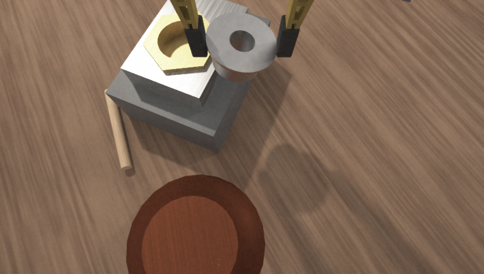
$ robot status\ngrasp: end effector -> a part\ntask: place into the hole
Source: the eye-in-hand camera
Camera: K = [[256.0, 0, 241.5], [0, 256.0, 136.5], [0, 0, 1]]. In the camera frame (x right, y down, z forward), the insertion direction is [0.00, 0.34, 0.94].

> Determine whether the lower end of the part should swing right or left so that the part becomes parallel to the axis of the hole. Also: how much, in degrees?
11° right
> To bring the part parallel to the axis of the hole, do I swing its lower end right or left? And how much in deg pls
11° right
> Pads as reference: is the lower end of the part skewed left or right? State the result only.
left
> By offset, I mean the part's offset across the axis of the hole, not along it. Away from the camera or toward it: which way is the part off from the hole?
toward
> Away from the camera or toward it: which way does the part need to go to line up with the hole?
away
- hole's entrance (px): (181, 39)
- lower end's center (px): (236, 61)
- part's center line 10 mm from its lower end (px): (239, 50)
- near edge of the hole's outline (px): (184, 59)
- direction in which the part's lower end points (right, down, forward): [-0.20, 0.33, 0.92]
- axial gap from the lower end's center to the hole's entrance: 3 mm
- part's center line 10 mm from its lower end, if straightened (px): (236, 50)
